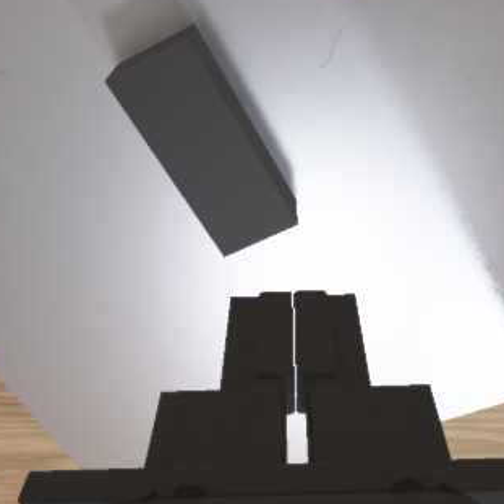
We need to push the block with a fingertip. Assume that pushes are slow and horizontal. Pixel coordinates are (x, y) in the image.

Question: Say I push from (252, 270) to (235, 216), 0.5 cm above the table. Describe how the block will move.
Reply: It slides along with almost no turn.
